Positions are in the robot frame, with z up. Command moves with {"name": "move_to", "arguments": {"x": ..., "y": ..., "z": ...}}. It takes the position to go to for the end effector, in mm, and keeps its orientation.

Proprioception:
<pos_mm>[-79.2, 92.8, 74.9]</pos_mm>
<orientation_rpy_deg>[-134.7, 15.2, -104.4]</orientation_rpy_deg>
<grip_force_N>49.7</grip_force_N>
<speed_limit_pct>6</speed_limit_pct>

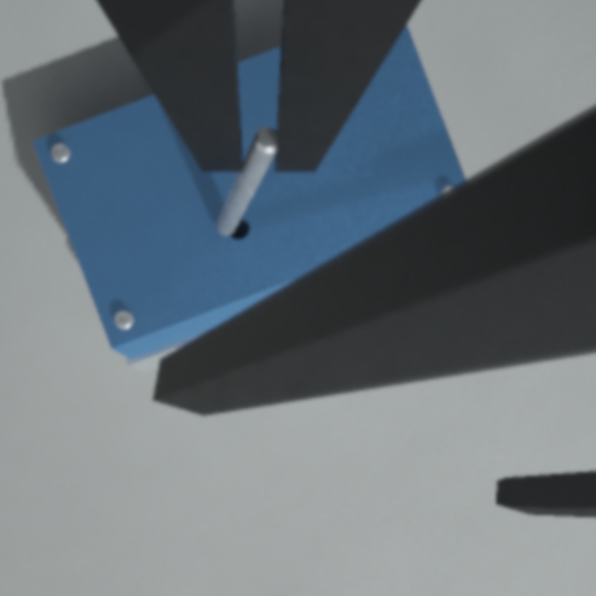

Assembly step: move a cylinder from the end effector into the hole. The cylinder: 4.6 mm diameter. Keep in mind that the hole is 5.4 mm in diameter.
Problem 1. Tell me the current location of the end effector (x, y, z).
[-79.2, 92.8, 74.9]
